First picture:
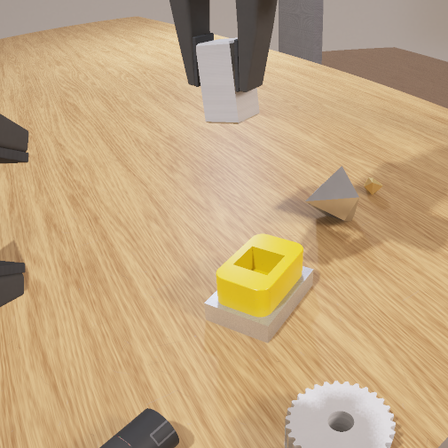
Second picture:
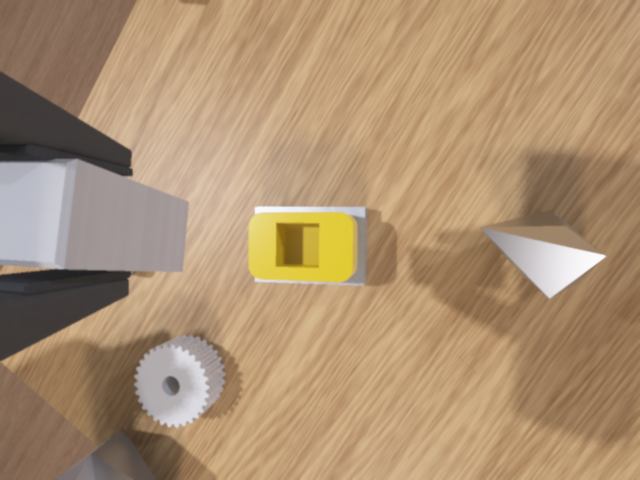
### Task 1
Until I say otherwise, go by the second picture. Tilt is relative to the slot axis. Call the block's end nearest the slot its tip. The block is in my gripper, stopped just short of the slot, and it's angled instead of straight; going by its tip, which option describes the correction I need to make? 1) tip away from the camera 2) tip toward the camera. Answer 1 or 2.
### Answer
2
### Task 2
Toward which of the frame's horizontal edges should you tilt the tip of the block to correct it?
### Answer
Toward the top edge
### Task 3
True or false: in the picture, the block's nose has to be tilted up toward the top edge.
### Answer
True
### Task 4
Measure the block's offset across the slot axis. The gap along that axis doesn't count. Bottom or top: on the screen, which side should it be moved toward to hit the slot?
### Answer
bottom
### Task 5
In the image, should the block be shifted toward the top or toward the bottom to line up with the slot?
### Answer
Toward the bottom
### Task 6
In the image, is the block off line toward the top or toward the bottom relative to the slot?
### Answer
Toward the top
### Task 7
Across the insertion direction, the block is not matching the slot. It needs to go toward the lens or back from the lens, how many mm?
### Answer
Toward the lens, 14 mm.
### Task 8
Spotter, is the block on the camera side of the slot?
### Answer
No
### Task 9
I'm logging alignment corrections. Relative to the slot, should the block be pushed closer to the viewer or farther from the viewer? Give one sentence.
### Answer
It should be pushed closer to the viewer.
